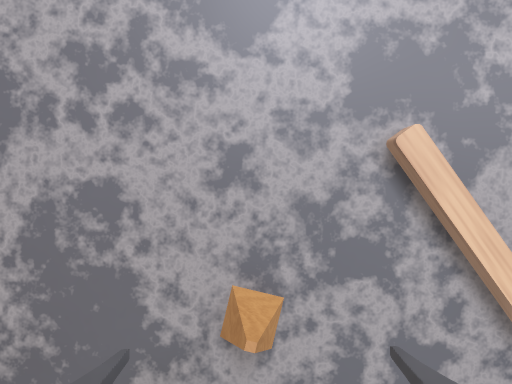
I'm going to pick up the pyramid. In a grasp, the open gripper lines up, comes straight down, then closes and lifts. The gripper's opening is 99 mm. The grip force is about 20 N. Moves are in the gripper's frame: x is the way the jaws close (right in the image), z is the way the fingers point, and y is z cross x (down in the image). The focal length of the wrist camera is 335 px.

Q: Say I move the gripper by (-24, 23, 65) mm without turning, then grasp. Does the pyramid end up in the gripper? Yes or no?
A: Yes

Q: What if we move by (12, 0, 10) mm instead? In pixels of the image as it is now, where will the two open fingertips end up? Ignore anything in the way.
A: (168, 341) and (410, 338)
